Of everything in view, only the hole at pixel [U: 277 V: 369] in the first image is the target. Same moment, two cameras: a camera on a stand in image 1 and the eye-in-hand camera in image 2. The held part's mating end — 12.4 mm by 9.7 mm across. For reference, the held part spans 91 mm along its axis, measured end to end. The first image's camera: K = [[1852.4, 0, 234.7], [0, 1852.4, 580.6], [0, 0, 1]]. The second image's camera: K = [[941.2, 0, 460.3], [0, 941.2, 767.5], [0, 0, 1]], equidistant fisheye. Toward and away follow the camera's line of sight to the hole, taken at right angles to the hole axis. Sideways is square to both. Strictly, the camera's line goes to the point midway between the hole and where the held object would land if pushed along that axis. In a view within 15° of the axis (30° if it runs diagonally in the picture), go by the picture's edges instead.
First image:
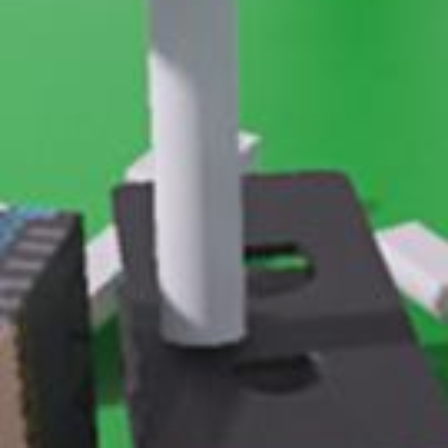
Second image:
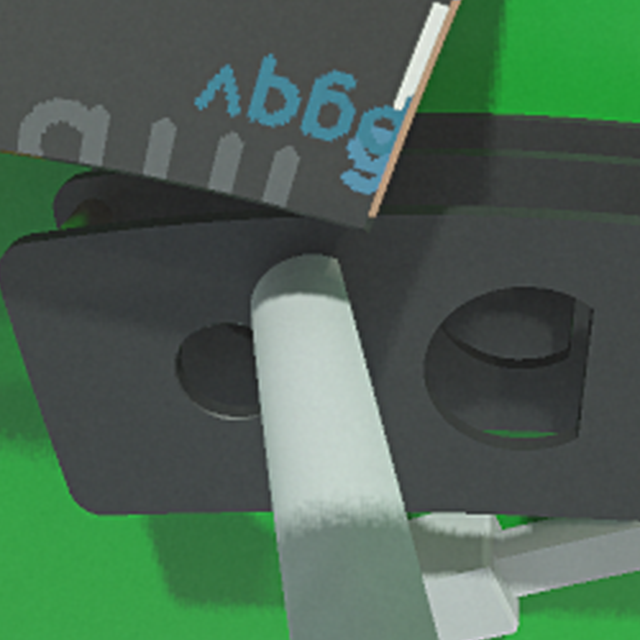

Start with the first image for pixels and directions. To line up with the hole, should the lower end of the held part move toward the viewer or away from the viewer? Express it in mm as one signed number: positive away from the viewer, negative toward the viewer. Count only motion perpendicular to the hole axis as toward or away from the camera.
-8.8

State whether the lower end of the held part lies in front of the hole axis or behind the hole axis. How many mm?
behind, 8.8 mm

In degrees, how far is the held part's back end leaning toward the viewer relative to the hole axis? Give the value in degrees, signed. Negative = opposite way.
-13.9

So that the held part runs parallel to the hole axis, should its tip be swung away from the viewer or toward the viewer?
away

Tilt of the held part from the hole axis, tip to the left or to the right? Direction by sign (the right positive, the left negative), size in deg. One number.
0.8

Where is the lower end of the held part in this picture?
[203, 335]

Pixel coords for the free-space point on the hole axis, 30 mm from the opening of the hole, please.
[277, 177]

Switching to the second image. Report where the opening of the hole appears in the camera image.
[231, 373]

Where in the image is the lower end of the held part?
[307, 303]

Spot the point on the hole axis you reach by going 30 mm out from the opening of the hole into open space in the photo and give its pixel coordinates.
[170, 550]

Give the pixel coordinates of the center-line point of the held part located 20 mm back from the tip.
[328, 406]

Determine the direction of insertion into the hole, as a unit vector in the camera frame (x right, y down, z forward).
[0.03, -0.84, 0.54]

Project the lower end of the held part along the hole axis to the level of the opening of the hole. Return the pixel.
[309, 298]

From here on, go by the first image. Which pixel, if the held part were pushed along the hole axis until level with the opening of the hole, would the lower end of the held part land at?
[203, 341]
